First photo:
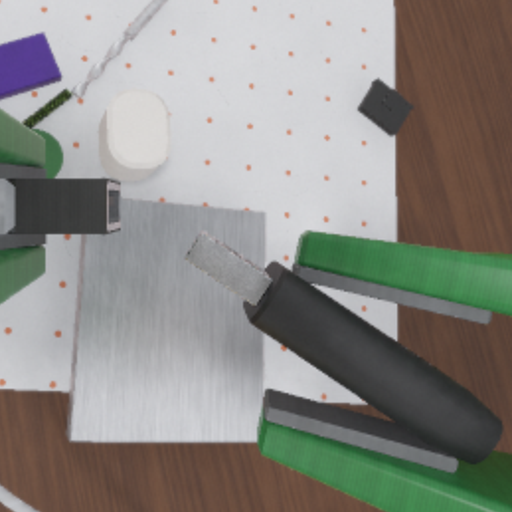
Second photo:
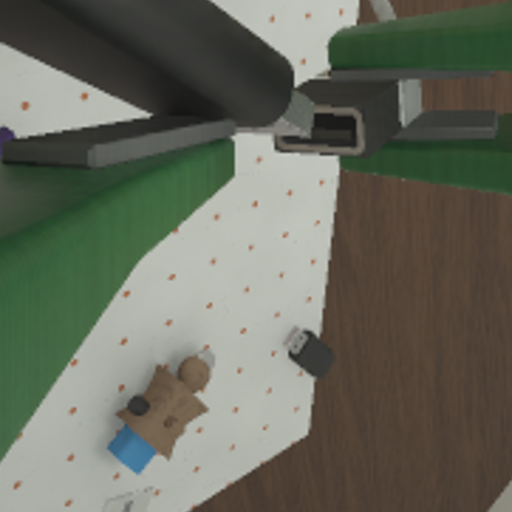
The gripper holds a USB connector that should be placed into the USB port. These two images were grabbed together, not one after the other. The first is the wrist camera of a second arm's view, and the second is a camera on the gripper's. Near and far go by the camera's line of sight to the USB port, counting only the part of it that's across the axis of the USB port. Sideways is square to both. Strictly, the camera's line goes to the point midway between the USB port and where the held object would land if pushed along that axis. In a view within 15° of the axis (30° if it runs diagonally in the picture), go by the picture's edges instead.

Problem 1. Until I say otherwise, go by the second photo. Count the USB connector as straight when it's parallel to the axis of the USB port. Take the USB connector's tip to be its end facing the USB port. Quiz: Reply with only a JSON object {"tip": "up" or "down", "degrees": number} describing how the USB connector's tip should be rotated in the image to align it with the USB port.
{"tip": "up", "degrees": 28}
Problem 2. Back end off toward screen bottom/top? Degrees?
Toward screen top, 28°
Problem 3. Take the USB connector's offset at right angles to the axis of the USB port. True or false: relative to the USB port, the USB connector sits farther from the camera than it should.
False
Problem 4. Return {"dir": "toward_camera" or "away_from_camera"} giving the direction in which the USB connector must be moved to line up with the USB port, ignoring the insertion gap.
{"dir": "away_from_camera"}
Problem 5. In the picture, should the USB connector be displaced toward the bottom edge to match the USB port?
Yes
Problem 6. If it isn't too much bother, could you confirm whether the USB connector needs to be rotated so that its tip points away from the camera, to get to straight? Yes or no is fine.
No
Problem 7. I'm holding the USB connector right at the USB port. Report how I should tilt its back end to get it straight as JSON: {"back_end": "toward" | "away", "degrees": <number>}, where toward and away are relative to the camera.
{"back_end": "away", "degrees": 19}
